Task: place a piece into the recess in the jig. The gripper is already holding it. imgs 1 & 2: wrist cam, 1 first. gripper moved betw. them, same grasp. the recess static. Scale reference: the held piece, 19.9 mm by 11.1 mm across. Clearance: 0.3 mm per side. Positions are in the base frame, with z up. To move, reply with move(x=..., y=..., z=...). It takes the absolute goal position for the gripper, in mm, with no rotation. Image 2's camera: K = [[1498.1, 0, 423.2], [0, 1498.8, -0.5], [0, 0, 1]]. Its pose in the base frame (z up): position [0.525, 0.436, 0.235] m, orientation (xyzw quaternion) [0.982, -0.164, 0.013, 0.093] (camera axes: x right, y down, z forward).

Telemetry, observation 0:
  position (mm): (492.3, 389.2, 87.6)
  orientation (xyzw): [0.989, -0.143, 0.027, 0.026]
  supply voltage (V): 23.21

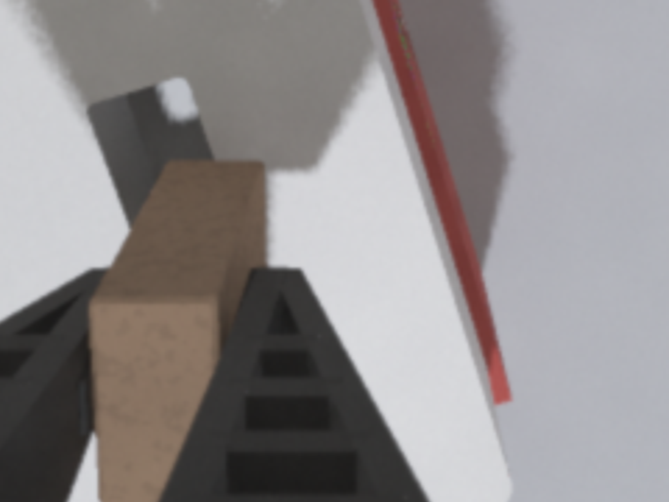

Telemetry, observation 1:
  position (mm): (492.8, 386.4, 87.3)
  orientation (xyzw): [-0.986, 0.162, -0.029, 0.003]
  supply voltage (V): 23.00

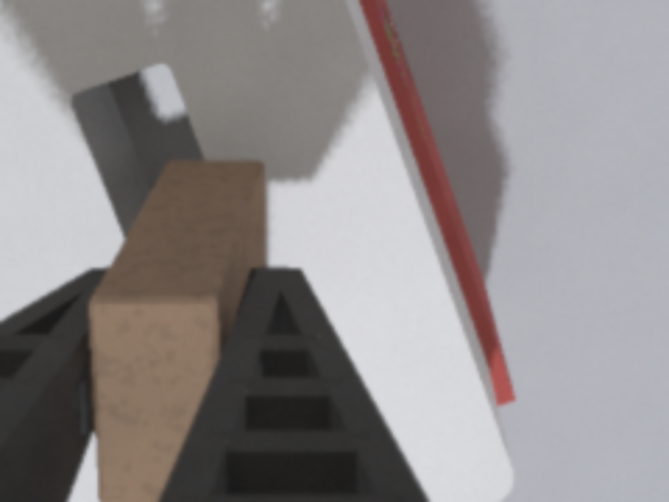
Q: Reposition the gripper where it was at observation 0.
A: move(x=492.3, y=389.2, z=87.6)
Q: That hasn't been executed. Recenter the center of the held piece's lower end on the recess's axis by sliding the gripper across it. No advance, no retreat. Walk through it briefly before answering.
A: Now at (492.8, 386.4, 87.3)
Move by (-4.0, 11.3, 0.0)
x: 492.8 - 4.0 = 488.8
y: 386.4 + 11.3 = 397.7
z: 87.3 + 0.0 = 87.3
So: move(x=488.8, y=397.7, z=87.3)
